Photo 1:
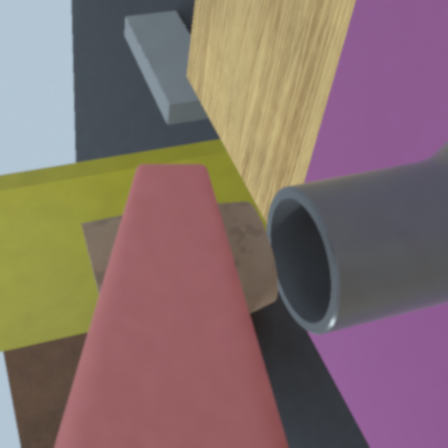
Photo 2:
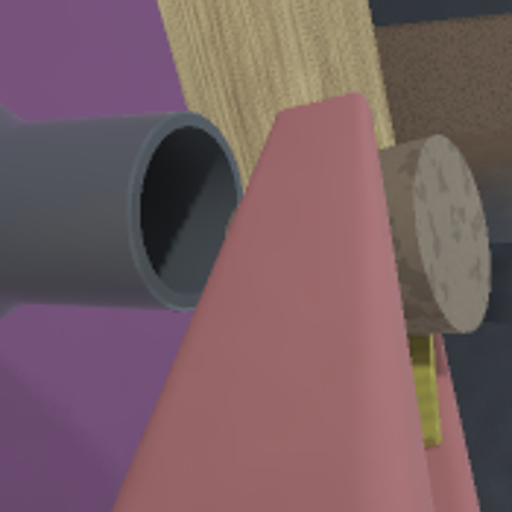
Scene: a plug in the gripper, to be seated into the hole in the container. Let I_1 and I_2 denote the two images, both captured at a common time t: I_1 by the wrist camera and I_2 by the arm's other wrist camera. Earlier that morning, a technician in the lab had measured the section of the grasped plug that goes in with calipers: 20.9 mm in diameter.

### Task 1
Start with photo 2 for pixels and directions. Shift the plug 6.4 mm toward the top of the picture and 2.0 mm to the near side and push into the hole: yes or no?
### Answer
No. Tilt the plug's tail end 8 degrees toward the bottom of the picture, pivoting on its leading end. Then make that move, and guide it straight in.
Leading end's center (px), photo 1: (258, 251)
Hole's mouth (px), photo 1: (298, 260)
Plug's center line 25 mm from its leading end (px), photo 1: (102, 292)
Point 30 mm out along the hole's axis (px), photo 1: (125, 298)
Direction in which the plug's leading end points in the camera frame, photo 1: [0.96, -0.24, 0.13]
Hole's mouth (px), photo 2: (192, 210)
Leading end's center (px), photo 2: (261, 262)
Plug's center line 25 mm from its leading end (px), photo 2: (450, 232)
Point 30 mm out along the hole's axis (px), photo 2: (415, 207)
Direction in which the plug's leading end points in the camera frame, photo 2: [-0.88, 0.19, 0.43]
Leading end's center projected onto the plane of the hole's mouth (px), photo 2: (200, 261)
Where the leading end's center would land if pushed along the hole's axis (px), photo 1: (310, 240)
